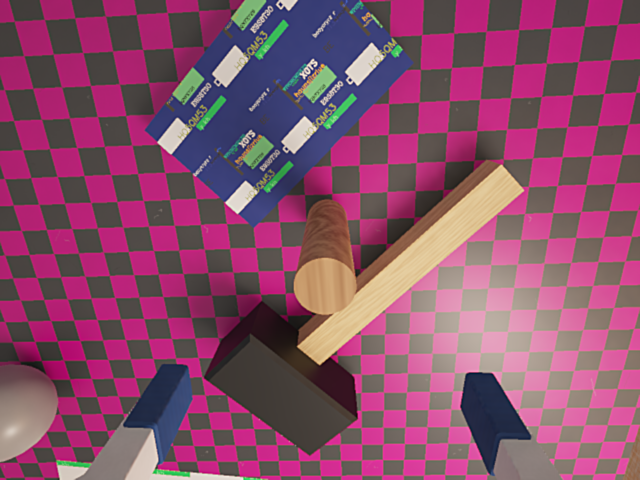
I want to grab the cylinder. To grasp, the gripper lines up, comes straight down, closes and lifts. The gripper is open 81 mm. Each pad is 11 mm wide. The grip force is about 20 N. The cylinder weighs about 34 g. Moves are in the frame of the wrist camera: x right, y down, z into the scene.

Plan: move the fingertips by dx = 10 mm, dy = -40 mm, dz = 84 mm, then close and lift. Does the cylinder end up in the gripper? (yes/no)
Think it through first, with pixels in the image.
Open fingertips: [264, 246] and [419, 249]
Their height above the table: 63 mm
Way in: clear.
The fingers overlap it by 40 mm from their tips.
Width at the pads: 29 mm
Once gripped, the pads press on it head-on.
Weight: about 34 g
Center of mass: [326, 244], 3 mm horizontally from the middle of where it's gripped
The pads can hold that.
Answer: yes

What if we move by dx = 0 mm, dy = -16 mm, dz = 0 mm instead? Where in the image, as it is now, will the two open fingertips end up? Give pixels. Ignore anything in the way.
[191, 327] and [462, 334]

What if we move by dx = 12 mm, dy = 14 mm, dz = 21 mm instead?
[246, 399] and [474, 406]

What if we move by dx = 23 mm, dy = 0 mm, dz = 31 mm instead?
[278, 352] and [491, 357]

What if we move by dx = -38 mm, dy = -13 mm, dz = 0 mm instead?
[66, 340] and [335, 347]

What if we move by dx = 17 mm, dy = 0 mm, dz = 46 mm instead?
[267, 341] and [460, 346]

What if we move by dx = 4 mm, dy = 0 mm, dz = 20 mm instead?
[221, 361] and [452, 367]

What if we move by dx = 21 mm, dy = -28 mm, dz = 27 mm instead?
[271, 279] and [490, 284]
